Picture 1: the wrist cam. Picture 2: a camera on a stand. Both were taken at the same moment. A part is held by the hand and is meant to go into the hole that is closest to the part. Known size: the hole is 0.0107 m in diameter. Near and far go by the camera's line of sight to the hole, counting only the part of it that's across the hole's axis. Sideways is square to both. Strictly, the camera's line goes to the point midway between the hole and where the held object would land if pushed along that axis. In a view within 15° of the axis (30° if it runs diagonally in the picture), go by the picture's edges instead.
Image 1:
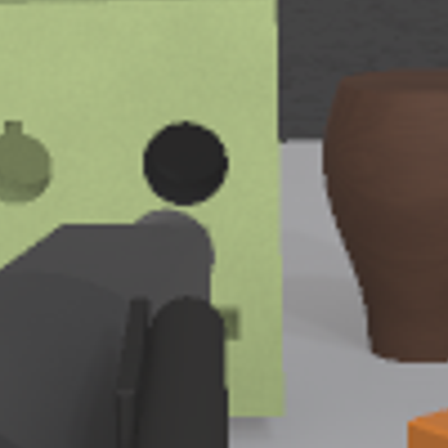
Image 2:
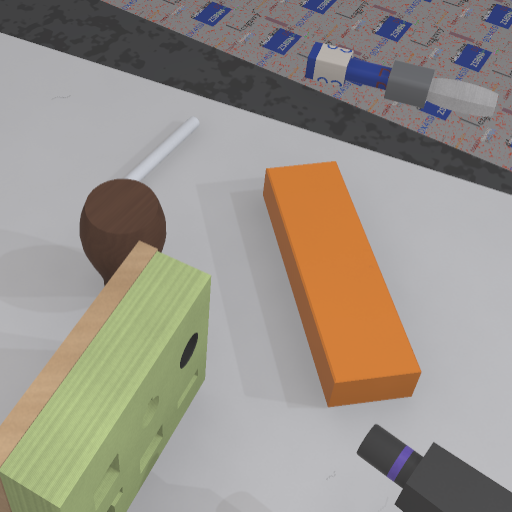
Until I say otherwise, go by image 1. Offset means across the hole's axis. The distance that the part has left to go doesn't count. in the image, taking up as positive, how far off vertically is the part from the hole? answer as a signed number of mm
+1 mm
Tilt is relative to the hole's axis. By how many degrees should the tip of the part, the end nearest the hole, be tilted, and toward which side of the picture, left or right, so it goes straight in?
11° to the left
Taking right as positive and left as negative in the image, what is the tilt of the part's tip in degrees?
11°
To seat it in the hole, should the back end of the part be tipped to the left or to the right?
right
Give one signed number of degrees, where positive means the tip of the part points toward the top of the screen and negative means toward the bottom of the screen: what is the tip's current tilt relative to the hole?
2
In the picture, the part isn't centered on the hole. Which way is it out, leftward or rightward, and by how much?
Leftward, 1 mm
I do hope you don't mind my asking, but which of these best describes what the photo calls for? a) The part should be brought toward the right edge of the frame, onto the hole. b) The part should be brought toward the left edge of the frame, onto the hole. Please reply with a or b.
a
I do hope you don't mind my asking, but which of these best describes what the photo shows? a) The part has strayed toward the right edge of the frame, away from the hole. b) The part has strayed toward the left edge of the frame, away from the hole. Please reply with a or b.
b
